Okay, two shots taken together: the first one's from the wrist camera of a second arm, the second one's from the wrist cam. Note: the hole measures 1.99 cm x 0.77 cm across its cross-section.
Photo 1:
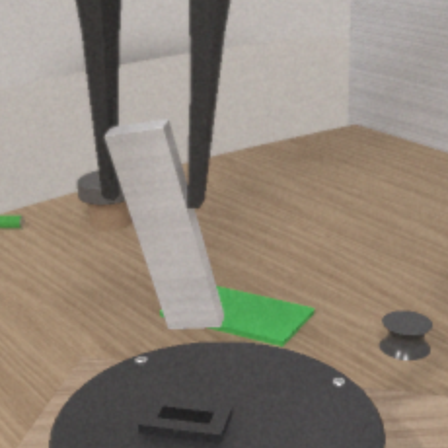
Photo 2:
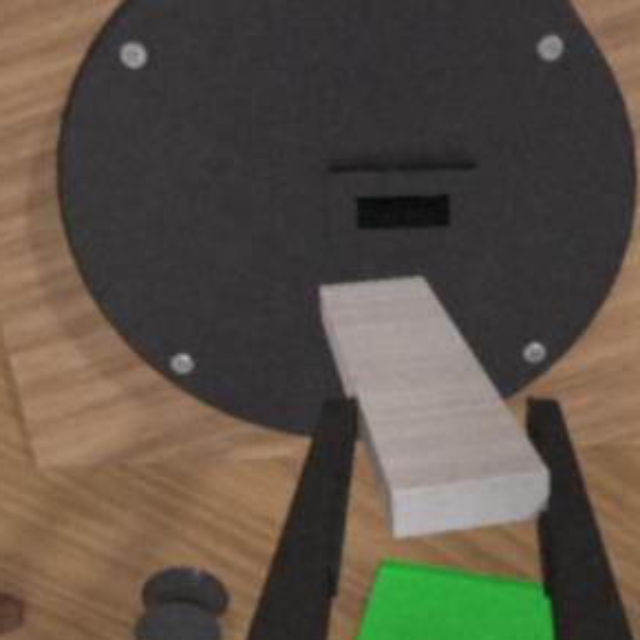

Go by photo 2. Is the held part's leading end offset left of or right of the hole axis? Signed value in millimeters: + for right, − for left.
-6.5

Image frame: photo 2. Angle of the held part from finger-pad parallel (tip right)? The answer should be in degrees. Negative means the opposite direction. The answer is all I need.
-13

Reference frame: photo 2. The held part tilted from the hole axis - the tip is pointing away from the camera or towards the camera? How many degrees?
10° away

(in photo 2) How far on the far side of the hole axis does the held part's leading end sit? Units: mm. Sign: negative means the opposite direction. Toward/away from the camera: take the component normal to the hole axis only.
-2.6

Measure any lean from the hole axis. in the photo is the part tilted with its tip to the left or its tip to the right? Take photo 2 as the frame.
left

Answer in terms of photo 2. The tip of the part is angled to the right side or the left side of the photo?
It is angled to the left side.

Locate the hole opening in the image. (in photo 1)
[185, 414]

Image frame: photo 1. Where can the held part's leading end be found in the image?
[196, 322]

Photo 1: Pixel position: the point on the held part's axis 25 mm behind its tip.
[177, 261]

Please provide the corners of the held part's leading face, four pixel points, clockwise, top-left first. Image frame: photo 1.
[173, 318], [224, 316], [220, 327], [168, 329]

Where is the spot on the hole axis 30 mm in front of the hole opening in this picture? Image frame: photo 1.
[181, 344]

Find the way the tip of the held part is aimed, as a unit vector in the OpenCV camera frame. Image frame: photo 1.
[0.22, 0.71, 0.66]

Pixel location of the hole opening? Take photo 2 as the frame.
[403, 212]

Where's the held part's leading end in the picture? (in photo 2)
[372, 297]

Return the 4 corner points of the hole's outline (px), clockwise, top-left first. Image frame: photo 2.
[355, 196], [450, 194], [450, 227], [357, 229]

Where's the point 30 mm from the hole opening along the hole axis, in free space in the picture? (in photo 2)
[407, 280]

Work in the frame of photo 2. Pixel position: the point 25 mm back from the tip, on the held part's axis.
[397, 349]

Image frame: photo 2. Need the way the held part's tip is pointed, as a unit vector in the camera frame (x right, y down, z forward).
[-0.22, -0.35, 0.91]

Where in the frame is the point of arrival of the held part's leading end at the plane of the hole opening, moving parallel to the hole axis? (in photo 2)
[372, 201]

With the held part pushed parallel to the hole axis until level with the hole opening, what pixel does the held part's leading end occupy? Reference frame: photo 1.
[200, 421]

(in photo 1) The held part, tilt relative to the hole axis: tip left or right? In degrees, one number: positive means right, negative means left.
12

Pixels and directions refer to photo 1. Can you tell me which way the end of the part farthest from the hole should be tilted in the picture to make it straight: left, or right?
Right
